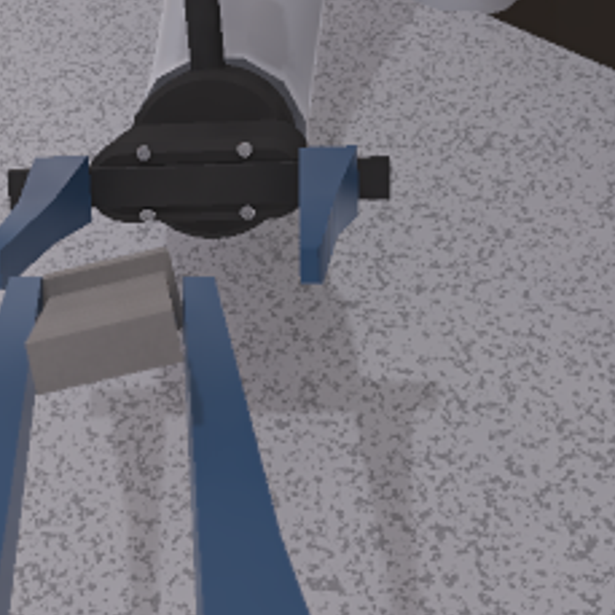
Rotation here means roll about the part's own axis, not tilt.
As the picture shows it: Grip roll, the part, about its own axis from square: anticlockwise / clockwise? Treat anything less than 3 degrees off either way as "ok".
Anticlockwise

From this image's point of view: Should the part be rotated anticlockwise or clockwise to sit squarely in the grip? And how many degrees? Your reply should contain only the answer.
13 degrees clockwise

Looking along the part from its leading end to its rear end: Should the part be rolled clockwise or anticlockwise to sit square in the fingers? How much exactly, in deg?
13 degrees anticlockwise
